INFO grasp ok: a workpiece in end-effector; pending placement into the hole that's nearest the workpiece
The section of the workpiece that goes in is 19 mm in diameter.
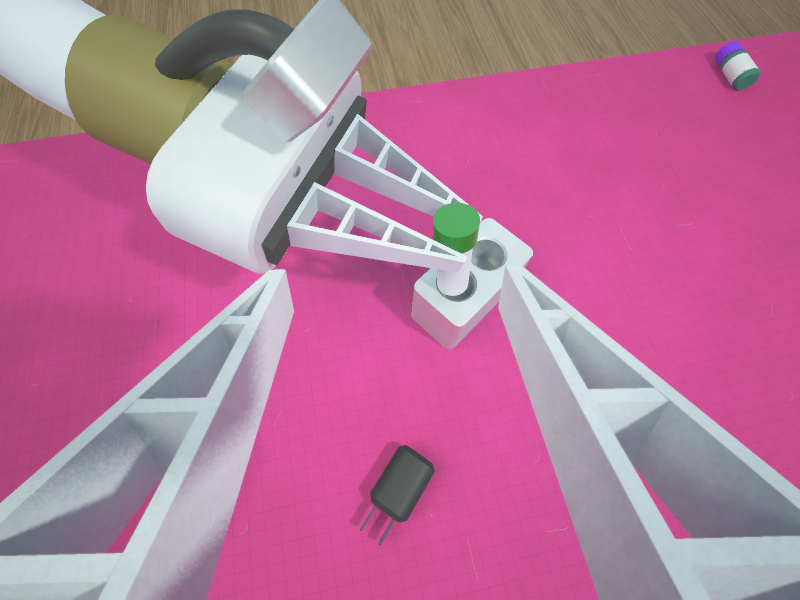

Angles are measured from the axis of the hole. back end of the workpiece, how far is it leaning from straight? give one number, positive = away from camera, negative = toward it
+5°

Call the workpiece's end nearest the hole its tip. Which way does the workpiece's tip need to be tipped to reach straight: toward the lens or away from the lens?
Away from the lens, by 5°.

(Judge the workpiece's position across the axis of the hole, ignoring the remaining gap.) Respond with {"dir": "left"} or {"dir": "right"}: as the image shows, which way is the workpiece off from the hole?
{"dir": "left"}

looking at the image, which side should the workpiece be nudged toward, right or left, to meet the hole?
right

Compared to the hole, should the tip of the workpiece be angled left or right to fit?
Left.

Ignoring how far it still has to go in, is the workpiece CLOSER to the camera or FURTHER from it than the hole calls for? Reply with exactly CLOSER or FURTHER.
CLOSER

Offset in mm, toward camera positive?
1.8 mm

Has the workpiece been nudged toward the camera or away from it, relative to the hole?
Toward it
